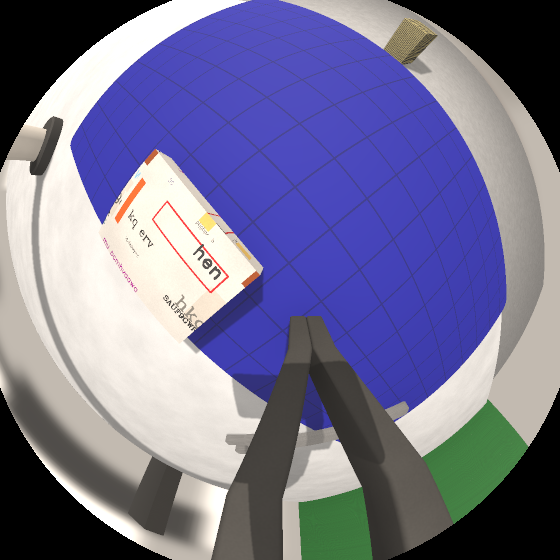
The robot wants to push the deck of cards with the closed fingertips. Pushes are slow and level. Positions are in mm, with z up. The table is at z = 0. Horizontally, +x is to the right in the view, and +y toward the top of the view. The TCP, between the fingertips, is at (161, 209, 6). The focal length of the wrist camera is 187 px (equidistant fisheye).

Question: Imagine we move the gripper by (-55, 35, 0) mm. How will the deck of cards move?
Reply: It slides along with almost no turn.

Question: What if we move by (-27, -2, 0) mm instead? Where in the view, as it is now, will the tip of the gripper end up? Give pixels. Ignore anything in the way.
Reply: (258, 332)

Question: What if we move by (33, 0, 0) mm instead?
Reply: (356, 327)
